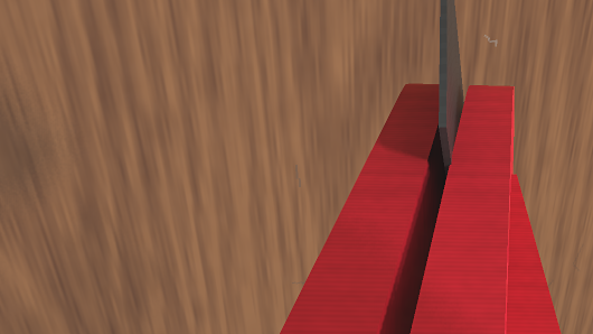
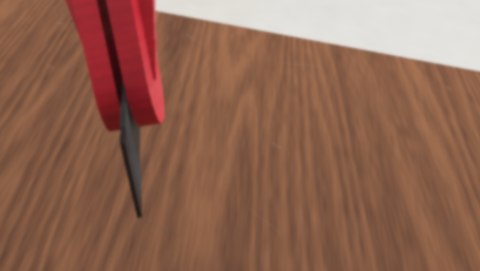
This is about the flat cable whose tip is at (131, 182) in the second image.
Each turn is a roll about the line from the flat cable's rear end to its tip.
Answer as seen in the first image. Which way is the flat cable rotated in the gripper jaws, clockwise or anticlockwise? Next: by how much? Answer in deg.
anticlockwise, 5°
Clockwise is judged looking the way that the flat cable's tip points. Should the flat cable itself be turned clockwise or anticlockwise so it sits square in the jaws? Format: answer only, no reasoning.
clockwise
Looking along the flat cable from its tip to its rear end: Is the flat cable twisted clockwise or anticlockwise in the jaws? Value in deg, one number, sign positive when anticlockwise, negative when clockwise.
-5
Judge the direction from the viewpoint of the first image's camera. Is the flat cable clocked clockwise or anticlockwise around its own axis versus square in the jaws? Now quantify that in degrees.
anticlockwise, 5°
